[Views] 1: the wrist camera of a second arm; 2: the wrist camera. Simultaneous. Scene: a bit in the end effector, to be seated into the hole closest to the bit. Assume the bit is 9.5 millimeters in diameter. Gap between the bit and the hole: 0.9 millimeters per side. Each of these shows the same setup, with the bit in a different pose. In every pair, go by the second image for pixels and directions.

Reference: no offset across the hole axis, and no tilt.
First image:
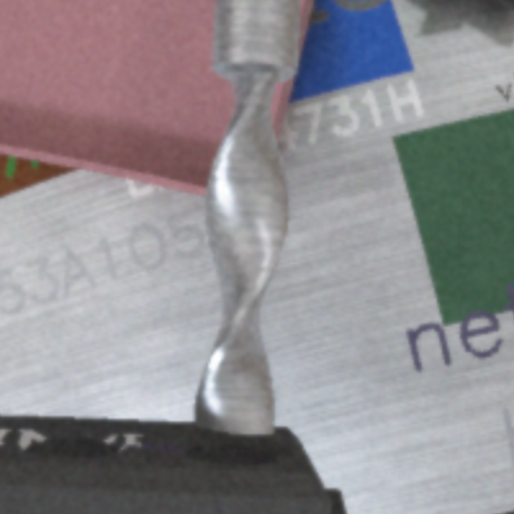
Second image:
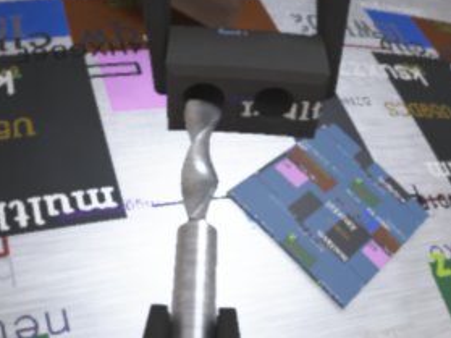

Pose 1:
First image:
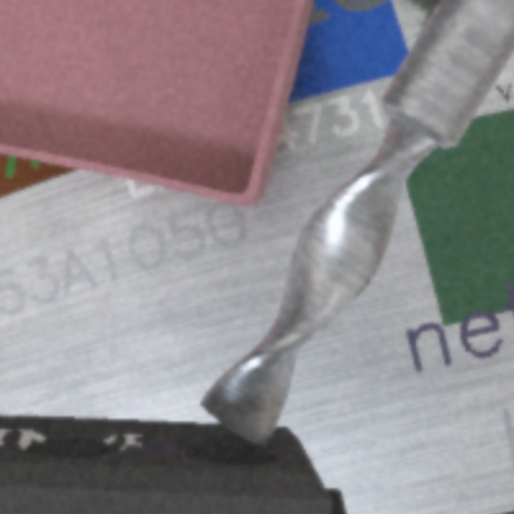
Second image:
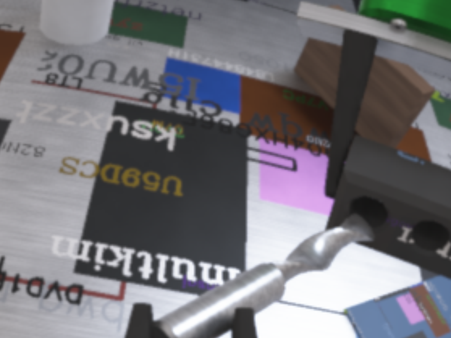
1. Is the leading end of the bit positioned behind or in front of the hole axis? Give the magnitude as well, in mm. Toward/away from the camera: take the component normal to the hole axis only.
Behind, 3 mm
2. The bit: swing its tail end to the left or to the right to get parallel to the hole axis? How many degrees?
Right, 24 degrees
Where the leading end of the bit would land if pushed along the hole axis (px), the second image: [364, 222]
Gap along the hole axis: 2 mm
